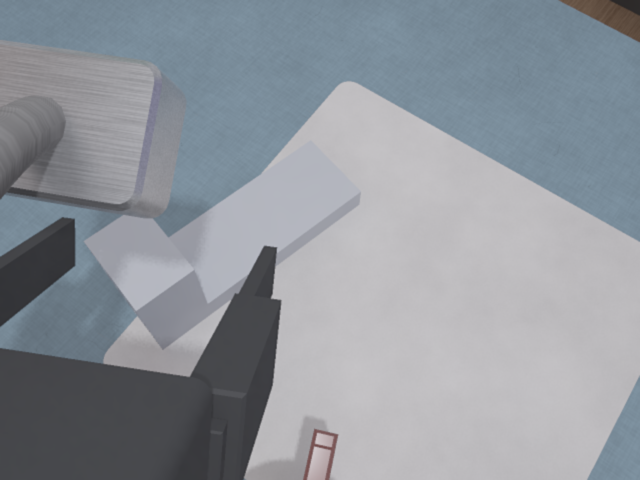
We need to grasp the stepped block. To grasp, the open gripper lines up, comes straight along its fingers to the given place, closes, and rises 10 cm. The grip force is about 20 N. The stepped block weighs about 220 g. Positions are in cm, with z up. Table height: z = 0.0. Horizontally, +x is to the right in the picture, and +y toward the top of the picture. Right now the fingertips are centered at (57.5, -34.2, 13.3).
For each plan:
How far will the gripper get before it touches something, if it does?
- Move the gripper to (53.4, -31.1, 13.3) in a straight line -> All the way
